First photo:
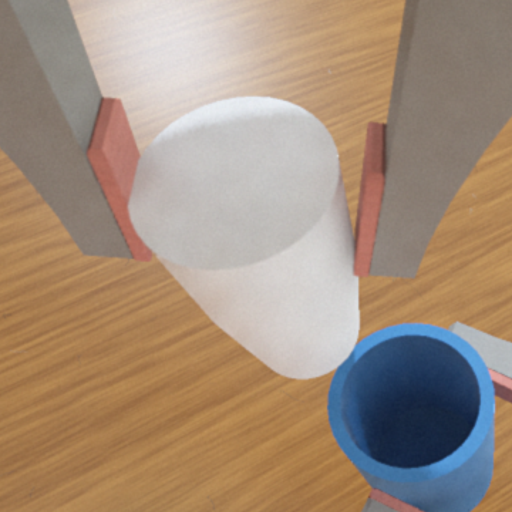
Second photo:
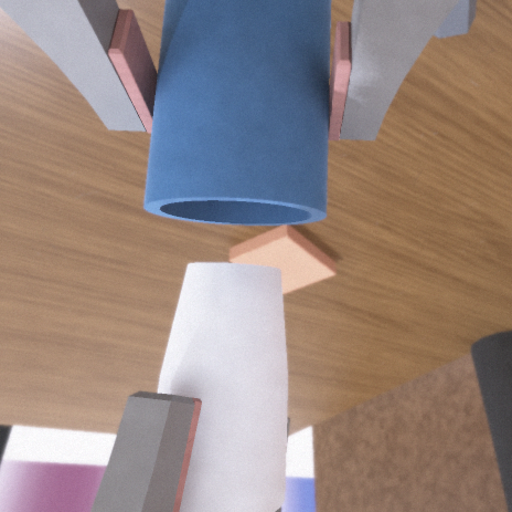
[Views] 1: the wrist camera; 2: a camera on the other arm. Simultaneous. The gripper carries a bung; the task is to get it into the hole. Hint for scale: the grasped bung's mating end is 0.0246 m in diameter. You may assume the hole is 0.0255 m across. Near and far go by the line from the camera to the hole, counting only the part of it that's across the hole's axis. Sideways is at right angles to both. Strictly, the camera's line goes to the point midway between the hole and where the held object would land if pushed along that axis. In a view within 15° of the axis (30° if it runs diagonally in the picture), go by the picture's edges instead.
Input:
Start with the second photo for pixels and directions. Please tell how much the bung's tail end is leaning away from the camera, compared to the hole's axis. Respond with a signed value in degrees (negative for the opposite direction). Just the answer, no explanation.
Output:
-2

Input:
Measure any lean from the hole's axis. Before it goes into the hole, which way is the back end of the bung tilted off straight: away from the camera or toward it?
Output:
The back end is tilted 2° toward the camera.

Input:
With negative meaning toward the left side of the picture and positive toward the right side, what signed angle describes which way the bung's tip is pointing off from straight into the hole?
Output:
+2°

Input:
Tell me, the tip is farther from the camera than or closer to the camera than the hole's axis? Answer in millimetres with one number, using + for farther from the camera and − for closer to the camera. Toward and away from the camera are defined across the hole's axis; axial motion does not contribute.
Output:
21

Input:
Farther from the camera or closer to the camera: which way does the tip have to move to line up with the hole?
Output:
closer
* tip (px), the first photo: (306, 329)
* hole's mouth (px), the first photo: (409, 398)
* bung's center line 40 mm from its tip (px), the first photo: (238, 188)
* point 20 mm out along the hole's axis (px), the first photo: (394, 354)
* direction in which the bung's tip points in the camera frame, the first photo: [0.10, 0.42, 0.90]
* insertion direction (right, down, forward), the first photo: [0.15, 0.42, 0.90]
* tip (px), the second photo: (235, 267)
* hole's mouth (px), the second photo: (238, 213)
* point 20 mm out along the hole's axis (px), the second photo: (230, 336)
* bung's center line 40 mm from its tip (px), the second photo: (216, 484)
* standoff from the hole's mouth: 8 mm
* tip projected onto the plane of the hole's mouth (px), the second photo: (237, 228)
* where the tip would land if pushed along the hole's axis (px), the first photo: (317, 348)
